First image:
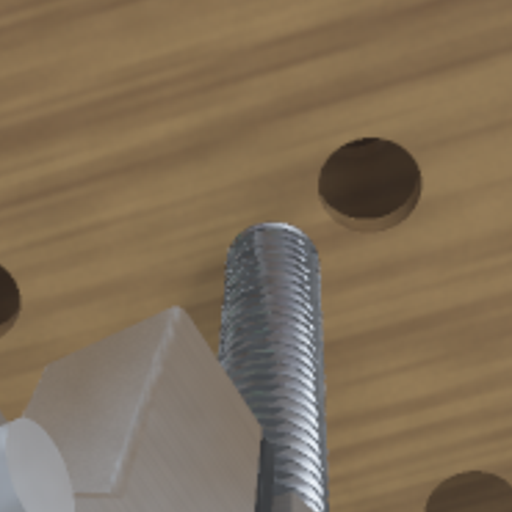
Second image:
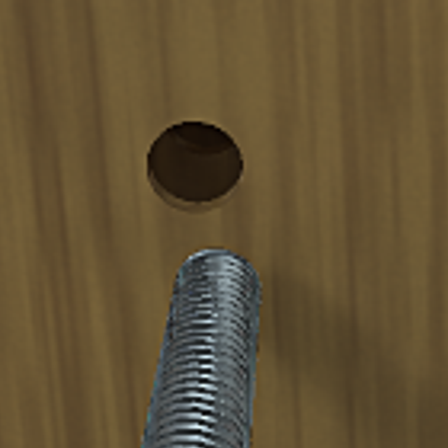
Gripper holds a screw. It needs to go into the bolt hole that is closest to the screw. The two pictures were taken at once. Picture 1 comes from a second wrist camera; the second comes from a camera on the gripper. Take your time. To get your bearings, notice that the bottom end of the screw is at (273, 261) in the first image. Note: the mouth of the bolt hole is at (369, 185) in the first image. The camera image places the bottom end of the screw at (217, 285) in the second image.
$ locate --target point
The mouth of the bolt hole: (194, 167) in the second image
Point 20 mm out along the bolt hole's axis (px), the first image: (395, 297)
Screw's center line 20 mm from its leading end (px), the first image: (269, 389)
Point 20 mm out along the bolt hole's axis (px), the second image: (177, 253)
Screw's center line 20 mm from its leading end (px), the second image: (201, 404)
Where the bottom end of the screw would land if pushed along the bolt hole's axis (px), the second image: (220, 261)
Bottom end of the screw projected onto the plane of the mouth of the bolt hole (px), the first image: (270, 233)
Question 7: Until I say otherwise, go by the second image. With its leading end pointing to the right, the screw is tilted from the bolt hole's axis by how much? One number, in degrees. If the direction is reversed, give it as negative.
0
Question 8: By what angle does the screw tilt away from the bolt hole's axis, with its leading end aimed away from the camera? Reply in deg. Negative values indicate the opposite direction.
-3
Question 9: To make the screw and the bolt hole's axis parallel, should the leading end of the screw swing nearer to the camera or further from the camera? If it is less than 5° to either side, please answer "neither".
neither
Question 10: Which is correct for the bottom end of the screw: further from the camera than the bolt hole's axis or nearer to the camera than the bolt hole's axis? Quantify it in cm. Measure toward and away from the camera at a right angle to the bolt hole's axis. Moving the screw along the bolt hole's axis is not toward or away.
Further, 0.9 cm
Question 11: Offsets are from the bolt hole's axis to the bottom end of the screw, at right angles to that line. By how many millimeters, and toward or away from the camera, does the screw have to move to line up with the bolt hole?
9 mm toward the camera.
